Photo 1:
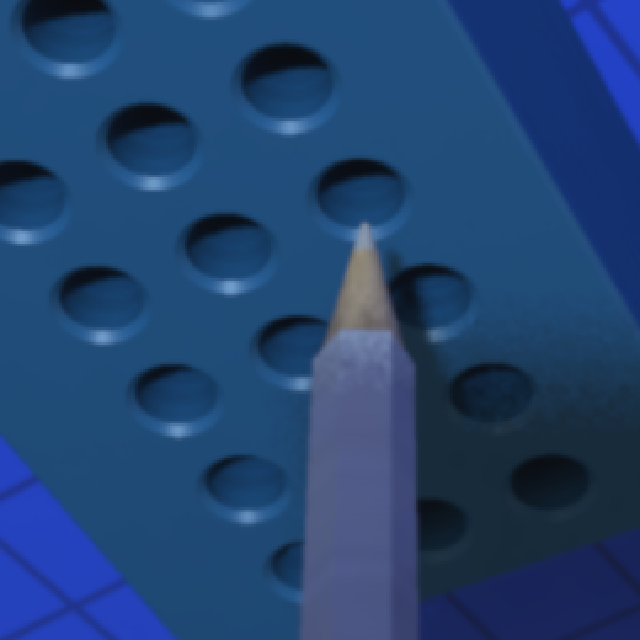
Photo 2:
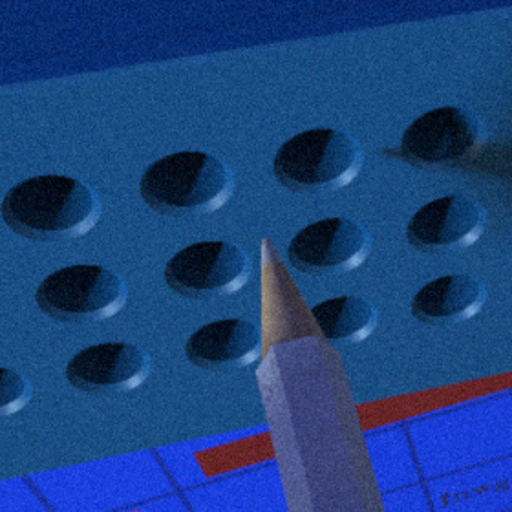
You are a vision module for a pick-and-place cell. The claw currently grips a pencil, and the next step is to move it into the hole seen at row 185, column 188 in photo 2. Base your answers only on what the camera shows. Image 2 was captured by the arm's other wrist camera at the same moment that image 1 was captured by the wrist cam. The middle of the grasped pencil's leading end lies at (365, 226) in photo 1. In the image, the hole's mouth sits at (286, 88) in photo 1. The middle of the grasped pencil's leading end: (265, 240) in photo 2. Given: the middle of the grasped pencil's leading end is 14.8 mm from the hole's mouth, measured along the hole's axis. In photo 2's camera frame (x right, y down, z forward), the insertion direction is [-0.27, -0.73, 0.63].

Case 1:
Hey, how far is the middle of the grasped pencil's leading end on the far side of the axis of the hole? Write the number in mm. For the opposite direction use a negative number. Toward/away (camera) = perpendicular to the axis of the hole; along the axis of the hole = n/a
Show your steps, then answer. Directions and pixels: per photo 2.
Photo 2: leading end at (265, 240), hole at (188, 185)
Photo 1: leading end at (365, 226), hole at (286, 88)
Let g be the gap along the axis, d the offset away from photo 2's camera, and s the offset to the right in photo 2
s ≈ 7.0 mm
In photo 2 it looks 6.7 mm out along the axis: 0.7 g + 0.72 d - 0.02 s = 6.7
In photo 1 it looks 7.8 mm across the axis (right is positive): -0.85 d + 0.52 s = 7.8
Solving: g = 14.8 mm, d = -4.9 mm
Answer: -4.9
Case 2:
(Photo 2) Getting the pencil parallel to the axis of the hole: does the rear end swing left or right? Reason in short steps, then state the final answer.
Leading end at (265, 240)
30 mm back along its center line: (329, 484)
If it were straight, that would be at (315, 484)
The difference has a component of 14.1 px right
At about 11.46 px/mm, that's 14.1 / 11.46 = 1.2 mm
Its rear end leans asin(1.2 / 30) = 2° that way, so its leading end points left
Answer: Left
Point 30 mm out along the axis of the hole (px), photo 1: (268, 308)
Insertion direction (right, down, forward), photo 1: [0.01, -0.53, 0.85]
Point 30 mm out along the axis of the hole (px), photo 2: (221, 398)
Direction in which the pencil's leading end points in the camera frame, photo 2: [-0.31, -0.73, 0.61]
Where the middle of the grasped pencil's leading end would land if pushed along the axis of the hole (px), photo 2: (246, 143)
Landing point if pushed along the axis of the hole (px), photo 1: (367, 125)
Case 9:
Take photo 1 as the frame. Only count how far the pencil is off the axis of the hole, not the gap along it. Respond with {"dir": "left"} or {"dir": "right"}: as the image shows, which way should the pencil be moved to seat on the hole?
{"dir": "left"}
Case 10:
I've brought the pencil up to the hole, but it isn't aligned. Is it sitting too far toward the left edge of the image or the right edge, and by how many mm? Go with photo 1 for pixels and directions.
The right edge, 7.7 mm
